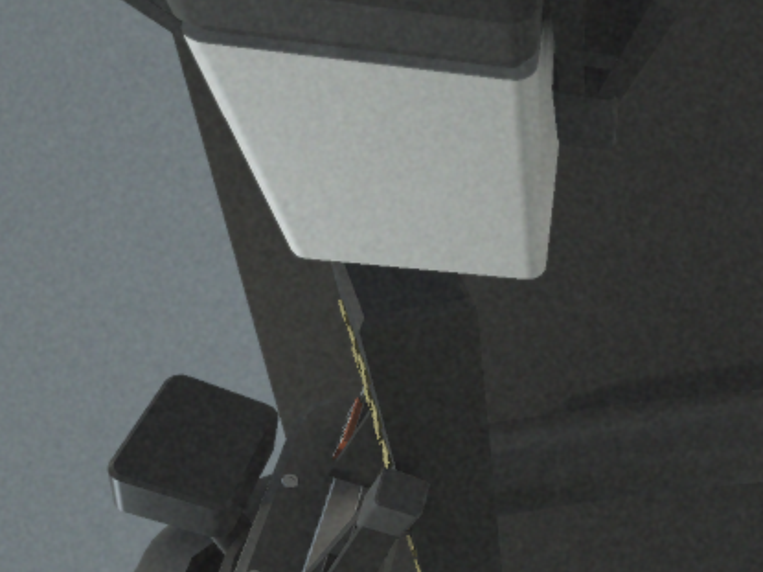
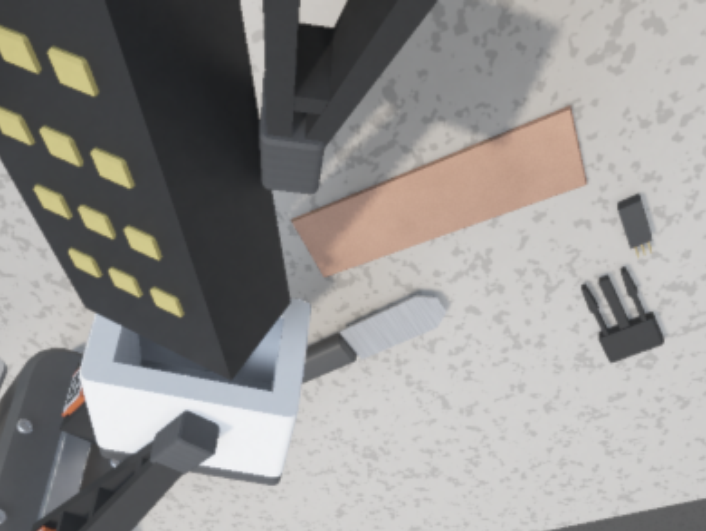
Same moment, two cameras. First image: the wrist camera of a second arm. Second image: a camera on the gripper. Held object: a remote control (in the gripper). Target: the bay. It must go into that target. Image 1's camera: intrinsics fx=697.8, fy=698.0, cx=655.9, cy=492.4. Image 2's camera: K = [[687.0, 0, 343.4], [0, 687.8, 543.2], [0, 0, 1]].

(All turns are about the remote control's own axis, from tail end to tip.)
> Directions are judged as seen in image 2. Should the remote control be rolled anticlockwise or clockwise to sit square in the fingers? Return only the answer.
anticlockwise
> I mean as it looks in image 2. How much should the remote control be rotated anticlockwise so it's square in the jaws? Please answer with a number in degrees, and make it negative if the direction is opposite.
29
